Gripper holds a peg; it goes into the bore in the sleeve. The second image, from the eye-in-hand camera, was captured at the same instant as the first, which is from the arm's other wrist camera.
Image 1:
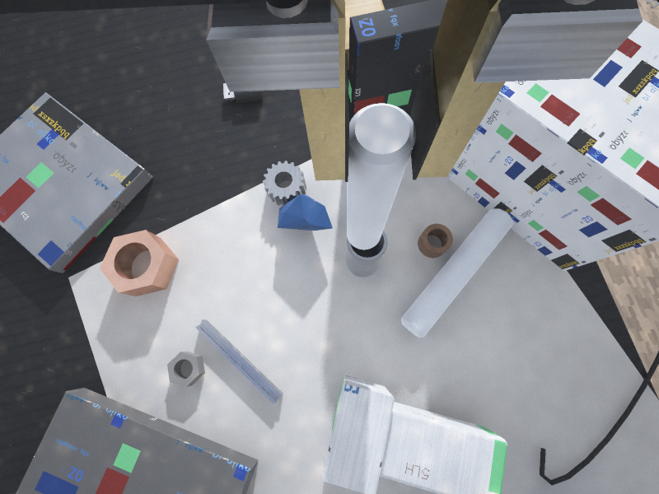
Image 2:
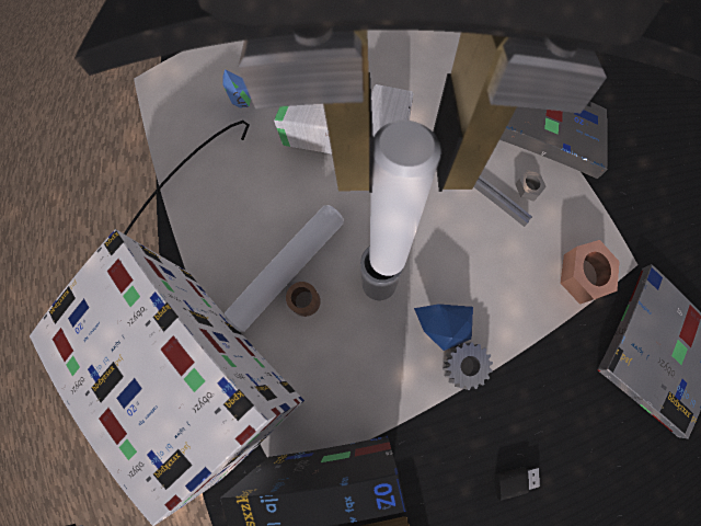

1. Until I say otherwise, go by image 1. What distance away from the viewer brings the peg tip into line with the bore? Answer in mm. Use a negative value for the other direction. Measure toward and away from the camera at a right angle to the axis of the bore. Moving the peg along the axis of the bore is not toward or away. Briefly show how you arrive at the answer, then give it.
Image 1: tip at (363, 234), bore at (367, 241)
Image 2: tip at (387, 259), bore at (382, 262)
Let g be the gap along the axis, d the offset away from image 1's camera, and s the offset to the right in image 1
s ≈ -2.6 mm
In image 1 it looks 3.3 mm out along the axis: 0.27 g + 0.96 d + 0.02 s = 3.3
In image 2 it looks 2.1 mm out along the axis: 0.27 g - 0.96 d + 0.06 s = 2.1
Solving: g = 10.4 mm, d = 0.6 mm
So: -0.6

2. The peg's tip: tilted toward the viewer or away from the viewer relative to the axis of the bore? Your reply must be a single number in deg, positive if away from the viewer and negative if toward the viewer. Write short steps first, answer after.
If it were straight, the peg would be seen about 17° from end-on
It's seen about 16° from end-on
Its tail end leans 17 - 16 = 1° toward the viewer, so its tip points away from the viewer
So: 1

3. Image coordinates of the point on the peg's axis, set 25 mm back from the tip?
(366, 219)

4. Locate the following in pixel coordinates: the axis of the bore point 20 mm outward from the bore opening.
(369, 230)

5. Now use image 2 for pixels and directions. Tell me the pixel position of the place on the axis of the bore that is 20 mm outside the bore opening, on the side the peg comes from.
(383, 251)

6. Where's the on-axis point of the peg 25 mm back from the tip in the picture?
(390, 242)

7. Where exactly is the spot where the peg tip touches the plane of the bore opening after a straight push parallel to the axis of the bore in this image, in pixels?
(386, 264)

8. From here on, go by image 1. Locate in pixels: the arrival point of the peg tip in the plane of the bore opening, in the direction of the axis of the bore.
(362, 239)

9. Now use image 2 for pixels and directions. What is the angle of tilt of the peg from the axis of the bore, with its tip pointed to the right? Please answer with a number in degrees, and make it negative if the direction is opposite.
0

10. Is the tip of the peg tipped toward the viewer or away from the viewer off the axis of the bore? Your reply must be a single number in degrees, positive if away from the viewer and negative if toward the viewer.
-1
